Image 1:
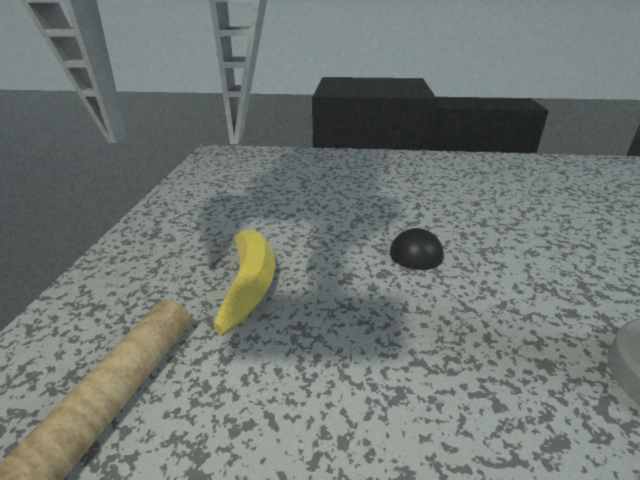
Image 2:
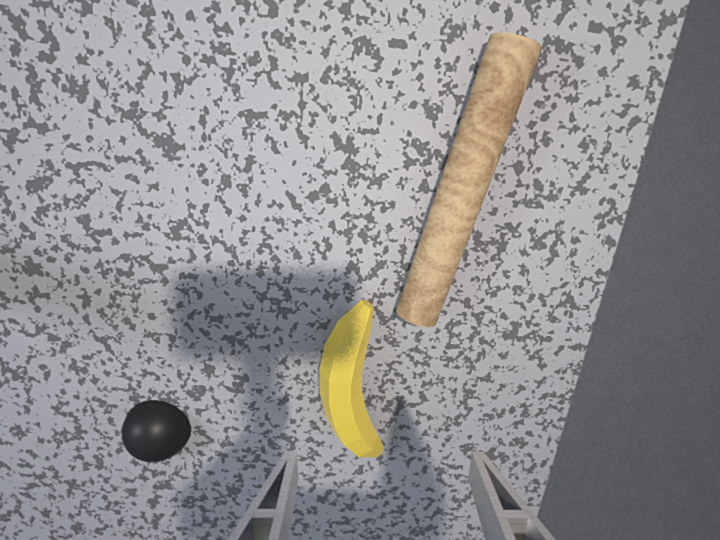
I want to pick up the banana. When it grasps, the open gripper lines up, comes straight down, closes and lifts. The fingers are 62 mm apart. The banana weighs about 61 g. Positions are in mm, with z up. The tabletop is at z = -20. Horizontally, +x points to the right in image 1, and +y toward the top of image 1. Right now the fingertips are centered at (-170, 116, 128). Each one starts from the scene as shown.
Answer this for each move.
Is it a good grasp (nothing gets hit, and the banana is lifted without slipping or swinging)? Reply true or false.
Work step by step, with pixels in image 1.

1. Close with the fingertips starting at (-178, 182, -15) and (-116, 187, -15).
Open fingertips: (221, 276) and (292, 272)
Their height above the table: 5 mm
Way in: clear.
The fingers overlap it by 21 mm from their tips.
Width at the pads: 31 mm
Once gripped, the pads press on it head-on.
Weight: about 61 g
Center of mass: (251, 268), 6 mm horizontally from the middle of where it's gripped
The pads can hold that.
Answer: true

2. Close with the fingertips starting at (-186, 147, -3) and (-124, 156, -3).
Open fingertips: (200, 291) and (279, 283)
Their height above the table: 17 mm
Way in: clear.
The fingers overlap it by 9 mm from their tips.
They meet a corner or a slope.
That's too steep for friction to hold.
Answer: false

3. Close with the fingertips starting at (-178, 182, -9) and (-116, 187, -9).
Open fingertips: (220, 271) and (292, 267)
Their height above the table: 11 mm
Way in: clear.
The fingers overlap it by 16 mm from their tips.
Width at the pads: 31 mm
Once gripped, the pads press on it head-on.
Weight: about 61 g
Center of mass: (251, 268), 6 mm horizontally from the middle of where it's gripped
The pads can hold that.
Answer: true
